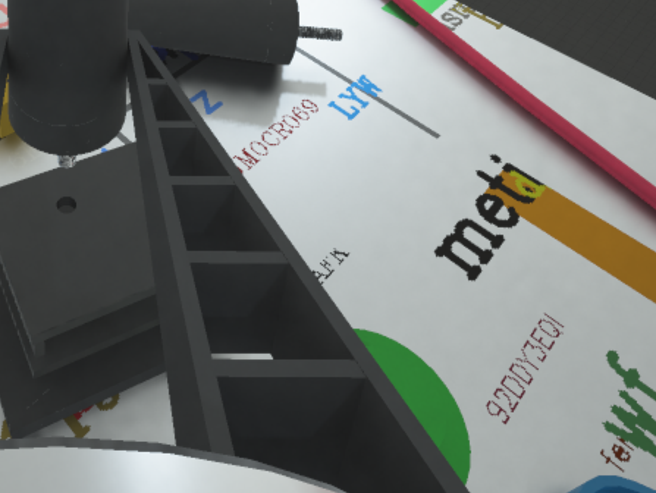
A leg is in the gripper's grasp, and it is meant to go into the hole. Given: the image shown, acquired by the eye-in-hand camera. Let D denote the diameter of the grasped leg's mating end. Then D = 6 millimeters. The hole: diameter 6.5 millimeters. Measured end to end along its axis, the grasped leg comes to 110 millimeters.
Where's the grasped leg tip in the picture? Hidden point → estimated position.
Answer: (66, 160)

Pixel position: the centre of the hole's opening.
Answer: (66, 204)

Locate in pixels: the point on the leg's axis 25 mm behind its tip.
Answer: (67, 104)

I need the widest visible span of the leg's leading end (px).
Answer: 19 px

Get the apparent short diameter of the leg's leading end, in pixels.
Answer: 16 px

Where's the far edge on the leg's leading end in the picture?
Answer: (66, 152)

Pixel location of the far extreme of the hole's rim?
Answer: (66, 196)

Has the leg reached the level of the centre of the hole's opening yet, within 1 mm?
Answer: no

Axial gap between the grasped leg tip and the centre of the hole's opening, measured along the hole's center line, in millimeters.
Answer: 23.3 mm

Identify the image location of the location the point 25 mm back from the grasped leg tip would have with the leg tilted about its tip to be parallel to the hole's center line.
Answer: (67, 104)

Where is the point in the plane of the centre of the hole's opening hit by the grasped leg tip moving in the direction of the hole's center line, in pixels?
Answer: (66, 204)

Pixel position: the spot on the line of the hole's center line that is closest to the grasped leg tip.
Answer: (66, 160)
